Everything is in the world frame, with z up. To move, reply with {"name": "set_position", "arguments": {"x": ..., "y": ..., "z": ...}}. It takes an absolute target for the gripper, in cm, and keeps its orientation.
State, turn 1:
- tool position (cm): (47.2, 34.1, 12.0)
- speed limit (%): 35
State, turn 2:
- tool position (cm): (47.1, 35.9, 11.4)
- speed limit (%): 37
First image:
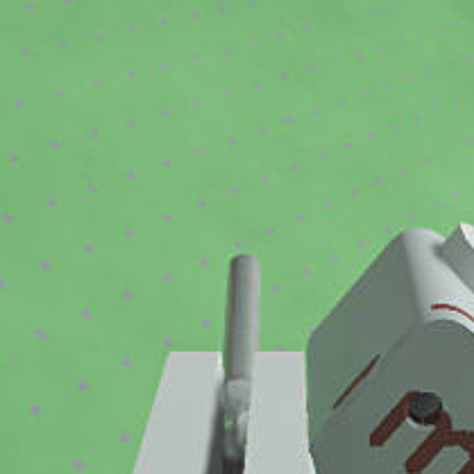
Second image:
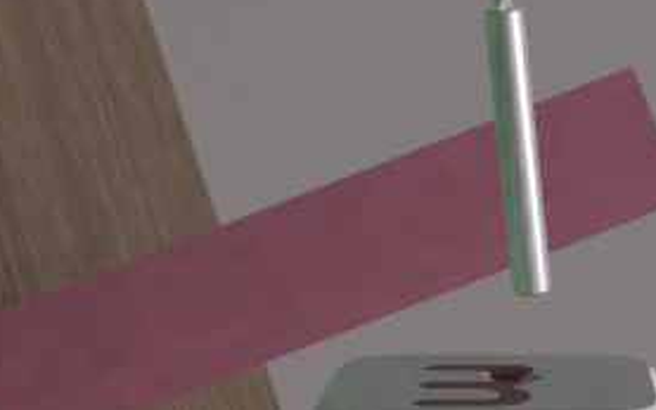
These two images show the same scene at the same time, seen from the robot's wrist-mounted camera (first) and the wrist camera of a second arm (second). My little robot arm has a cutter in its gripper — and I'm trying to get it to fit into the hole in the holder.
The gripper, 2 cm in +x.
{"name": "set_position", "arguments": {"x": 49.1, "y": 35.9, "z": 11.4}}
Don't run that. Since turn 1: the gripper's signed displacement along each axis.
(-0.1, 1.8, -0.6)
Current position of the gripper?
(47.1, 35.9, 11.4)
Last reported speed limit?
37%
